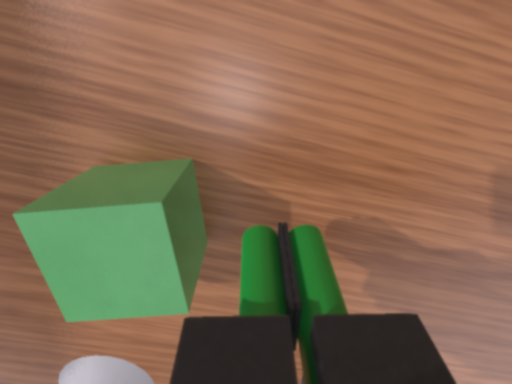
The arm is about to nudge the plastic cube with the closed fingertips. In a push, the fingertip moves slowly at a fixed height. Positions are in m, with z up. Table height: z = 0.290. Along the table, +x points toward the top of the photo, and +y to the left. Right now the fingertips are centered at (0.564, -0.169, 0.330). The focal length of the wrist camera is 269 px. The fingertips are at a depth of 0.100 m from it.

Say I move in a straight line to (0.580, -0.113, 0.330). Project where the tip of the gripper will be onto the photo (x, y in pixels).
(120, 206)

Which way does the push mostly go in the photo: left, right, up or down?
left

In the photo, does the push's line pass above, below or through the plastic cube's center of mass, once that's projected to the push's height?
Above it

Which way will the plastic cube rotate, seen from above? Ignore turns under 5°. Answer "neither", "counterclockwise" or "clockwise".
counterclockwise

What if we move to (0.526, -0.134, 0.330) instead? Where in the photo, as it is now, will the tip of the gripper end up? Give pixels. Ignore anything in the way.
(196, 319)

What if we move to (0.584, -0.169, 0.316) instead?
(279, 180)

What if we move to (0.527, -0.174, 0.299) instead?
(282, 267)

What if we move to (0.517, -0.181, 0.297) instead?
(294, 280)
